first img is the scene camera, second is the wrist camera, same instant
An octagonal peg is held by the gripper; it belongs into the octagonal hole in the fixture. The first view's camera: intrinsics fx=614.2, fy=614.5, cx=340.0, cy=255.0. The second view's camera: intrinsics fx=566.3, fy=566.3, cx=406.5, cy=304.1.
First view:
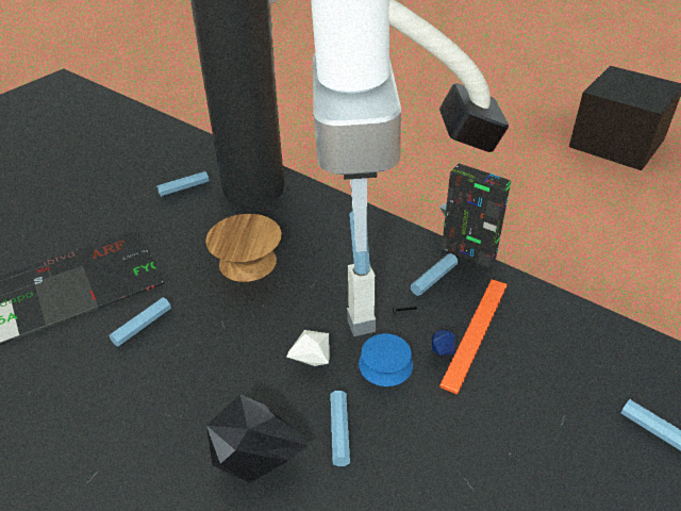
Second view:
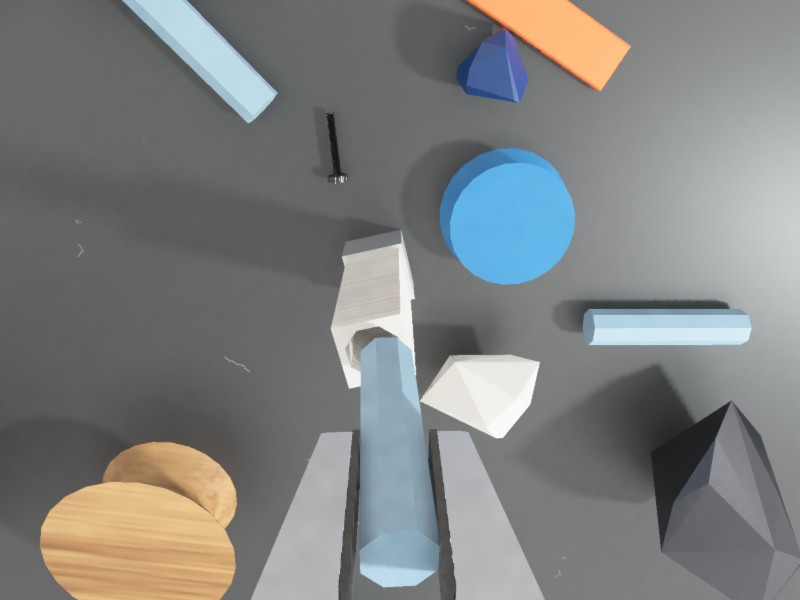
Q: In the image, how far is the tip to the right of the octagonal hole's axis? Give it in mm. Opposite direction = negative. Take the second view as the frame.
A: 3.3
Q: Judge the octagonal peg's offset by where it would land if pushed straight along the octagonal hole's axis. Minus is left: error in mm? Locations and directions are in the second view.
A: 3.3 mm
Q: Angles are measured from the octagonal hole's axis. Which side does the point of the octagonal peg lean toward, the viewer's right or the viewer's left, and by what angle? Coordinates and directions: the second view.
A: The viewer's left, 3°
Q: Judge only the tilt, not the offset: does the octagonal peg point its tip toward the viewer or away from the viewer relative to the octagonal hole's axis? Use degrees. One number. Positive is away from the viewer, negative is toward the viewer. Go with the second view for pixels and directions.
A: -3
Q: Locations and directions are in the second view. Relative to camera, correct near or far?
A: Far
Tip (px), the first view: (362, 268)
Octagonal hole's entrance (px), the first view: (361, 270)
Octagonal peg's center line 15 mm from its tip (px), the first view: (361, 256)
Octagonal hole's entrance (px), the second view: (374, 352)
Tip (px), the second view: (386, 359)
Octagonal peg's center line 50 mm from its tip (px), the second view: (396, 508)
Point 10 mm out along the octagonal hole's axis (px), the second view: (373, 371)
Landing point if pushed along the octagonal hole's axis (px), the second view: (386, 350)
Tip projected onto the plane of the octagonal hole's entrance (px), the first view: (362, 272)
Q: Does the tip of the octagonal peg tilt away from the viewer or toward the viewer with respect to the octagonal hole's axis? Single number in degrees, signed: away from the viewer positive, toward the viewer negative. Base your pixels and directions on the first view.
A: 3
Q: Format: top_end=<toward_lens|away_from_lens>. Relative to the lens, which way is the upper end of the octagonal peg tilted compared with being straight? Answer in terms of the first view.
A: top_end=toward_lens
